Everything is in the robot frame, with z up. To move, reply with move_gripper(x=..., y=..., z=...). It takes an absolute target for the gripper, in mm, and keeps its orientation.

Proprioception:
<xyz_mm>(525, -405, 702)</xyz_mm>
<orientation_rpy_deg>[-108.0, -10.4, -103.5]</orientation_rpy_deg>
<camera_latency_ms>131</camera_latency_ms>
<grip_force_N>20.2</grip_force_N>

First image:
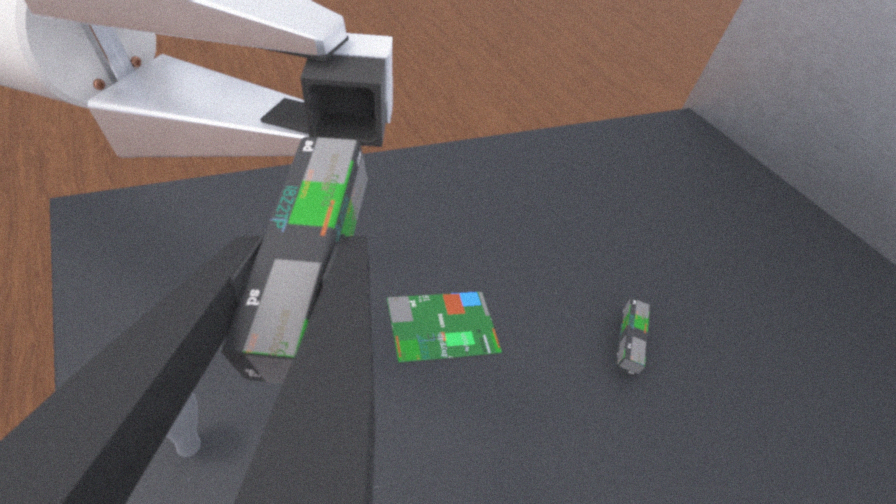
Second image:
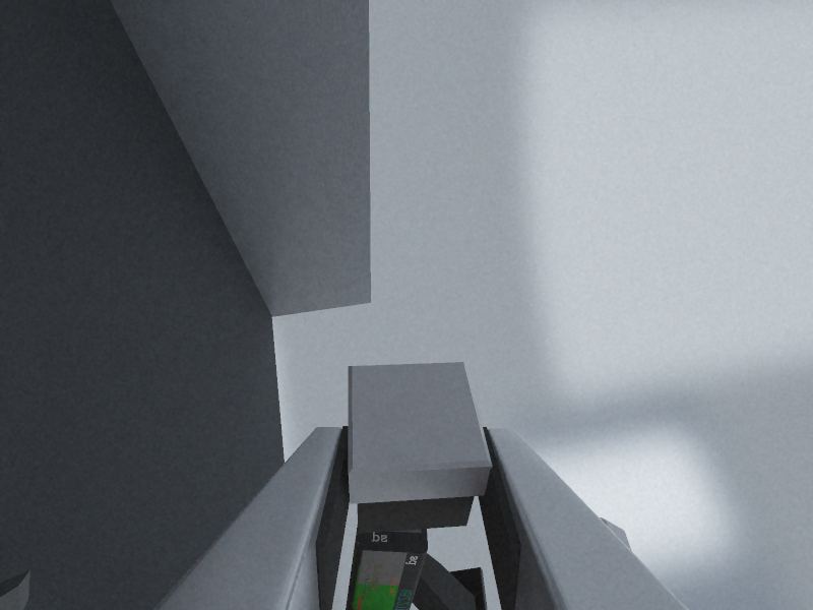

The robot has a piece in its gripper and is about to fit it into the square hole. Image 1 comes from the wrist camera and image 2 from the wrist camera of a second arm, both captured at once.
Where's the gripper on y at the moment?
-405

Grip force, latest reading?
20.2 N
